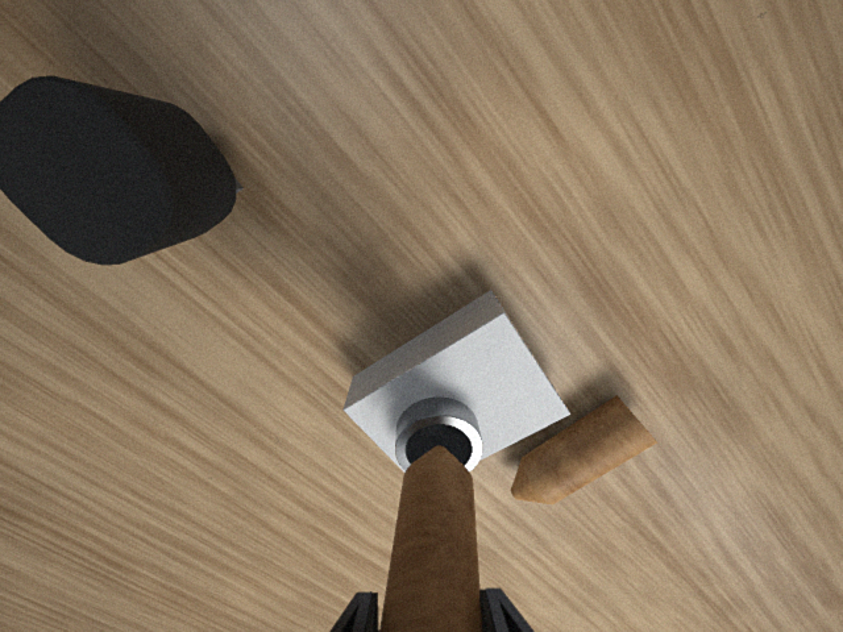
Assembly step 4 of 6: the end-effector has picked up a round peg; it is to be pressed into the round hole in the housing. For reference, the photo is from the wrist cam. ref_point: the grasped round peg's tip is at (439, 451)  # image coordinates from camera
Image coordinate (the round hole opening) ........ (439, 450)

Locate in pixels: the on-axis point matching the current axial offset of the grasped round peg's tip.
(439, 451)

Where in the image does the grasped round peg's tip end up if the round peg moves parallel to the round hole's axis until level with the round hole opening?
(439, 450)

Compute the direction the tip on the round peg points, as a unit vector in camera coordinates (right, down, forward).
[0.08, -0.40, 0.91]

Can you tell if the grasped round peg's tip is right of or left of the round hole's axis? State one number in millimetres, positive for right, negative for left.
0.2

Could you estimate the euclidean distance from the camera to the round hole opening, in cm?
17.0 cm

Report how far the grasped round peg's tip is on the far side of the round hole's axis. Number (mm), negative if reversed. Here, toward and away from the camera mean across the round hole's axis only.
-0.2

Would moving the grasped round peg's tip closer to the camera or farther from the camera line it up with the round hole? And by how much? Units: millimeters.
0.2 mm farther

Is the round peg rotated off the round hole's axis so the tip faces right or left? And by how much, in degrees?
5° right

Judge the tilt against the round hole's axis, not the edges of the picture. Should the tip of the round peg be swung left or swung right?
It should be swung left.

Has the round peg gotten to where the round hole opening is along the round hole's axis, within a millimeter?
Yes

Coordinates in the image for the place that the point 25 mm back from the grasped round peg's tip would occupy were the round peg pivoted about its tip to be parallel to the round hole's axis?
(443, 500)

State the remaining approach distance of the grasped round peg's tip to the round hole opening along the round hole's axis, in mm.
0.4 mm

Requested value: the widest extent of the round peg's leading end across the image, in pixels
14

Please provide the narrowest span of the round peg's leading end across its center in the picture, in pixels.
11

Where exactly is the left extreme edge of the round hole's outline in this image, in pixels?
(405, 453)

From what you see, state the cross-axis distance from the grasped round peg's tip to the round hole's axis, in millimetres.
0.3
